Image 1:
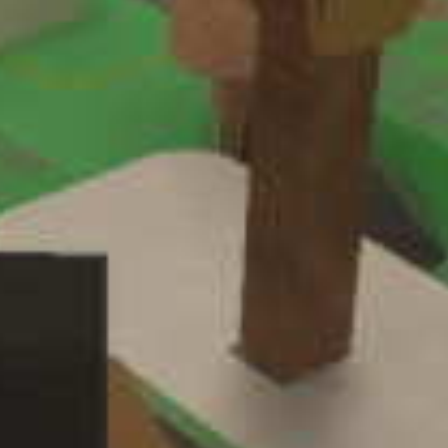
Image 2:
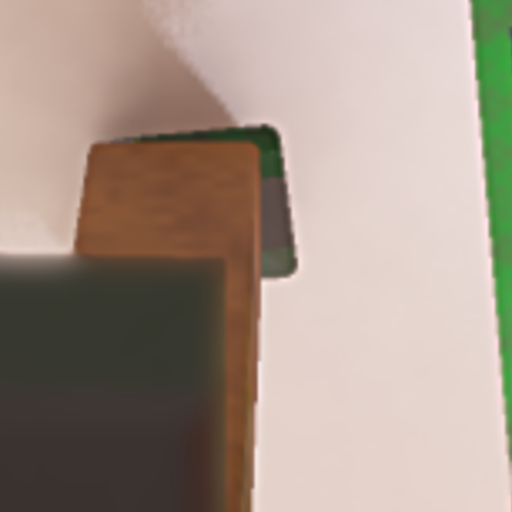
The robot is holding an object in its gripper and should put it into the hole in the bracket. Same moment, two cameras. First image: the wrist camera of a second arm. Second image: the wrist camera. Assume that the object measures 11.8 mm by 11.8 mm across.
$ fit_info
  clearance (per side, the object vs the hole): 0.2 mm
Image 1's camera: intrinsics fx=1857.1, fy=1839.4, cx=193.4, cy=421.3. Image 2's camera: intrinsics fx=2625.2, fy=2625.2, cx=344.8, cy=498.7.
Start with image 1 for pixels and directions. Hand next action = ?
Roll the object 6° anticlockwise, as seen from its back end. Move the object 1.1 mm to the left and 1.6 mm nearer to the camera. Then guide it straight in.
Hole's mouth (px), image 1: (286, 353)
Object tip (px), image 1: (294, 346)
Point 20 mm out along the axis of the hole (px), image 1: (295, 234)
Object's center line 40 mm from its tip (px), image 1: (314, 96)
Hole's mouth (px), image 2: (202, 209)
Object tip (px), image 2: (176, 217)
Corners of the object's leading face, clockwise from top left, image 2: (87, 141), (259, 142), (261, 290), (95, 290)
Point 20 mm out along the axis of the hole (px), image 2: (190, 362)
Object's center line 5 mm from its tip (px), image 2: (172, 253)
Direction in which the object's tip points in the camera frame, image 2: [-0.01, -0.58, 0.82]
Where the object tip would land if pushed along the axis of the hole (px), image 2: (176, 216)
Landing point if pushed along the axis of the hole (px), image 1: (294, 347)

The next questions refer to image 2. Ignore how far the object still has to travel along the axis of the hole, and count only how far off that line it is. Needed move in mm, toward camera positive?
0.8 mm

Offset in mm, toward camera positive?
-0.8 mm
